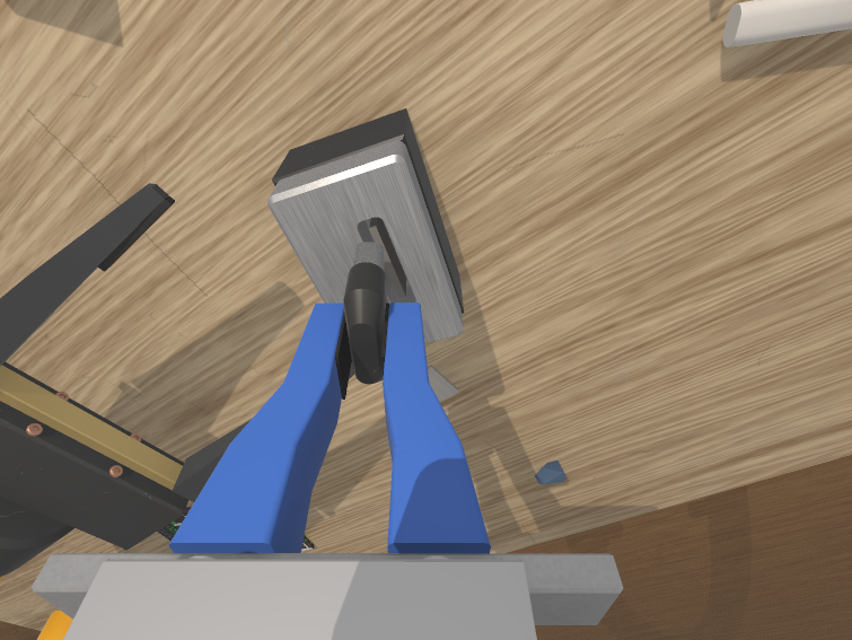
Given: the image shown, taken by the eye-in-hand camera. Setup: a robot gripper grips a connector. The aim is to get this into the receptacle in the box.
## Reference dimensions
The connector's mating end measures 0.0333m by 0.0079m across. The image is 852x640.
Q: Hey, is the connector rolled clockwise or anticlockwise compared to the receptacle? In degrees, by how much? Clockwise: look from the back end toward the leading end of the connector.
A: 18° clockwise
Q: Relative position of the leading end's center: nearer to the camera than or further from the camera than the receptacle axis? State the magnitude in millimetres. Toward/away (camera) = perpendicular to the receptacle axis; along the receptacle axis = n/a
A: 6.0 mm further
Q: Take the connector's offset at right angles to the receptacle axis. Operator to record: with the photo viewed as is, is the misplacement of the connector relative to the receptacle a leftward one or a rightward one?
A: Leftward
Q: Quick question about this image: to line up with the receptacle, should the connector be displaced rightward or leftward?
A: It should be displaced rightward.
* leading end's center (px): [373, 287]
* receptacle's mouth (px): [388, 266]
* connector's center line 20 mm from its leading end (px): [368, 330]
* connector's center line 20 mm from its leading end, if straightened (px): [368, 328]
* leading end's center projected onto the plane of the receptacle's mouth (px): [374, 280]
